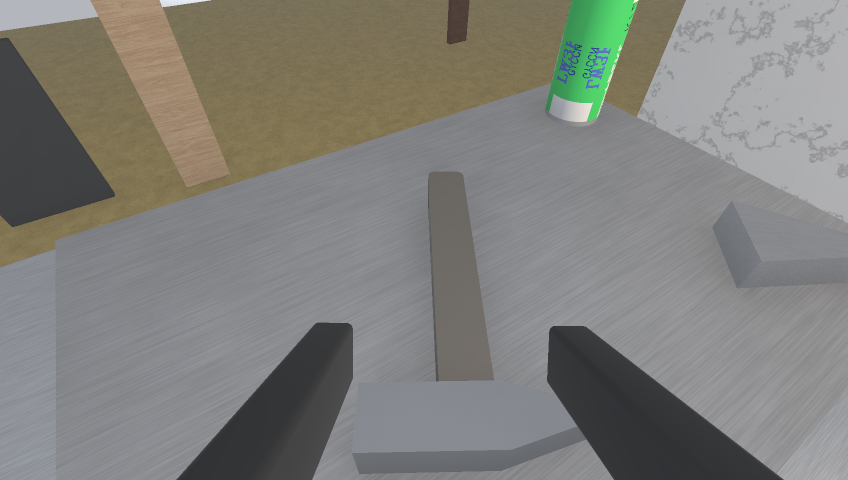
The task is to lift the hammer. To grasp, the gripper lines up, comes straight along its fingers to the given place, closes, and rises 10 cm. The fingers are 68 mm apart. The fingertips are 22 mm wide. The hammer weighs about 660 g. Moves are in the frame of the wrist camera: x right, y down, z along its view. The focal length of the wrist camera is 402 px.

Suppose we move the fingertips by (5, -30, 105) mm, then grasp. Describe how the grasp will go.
It swings in the fingers, since they grip too far from its center of mass.

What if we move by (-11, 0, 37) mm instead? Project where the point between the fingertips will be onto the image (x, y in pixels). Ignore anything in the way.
(420, 330)

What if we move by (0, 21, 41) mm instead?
(444, 375)
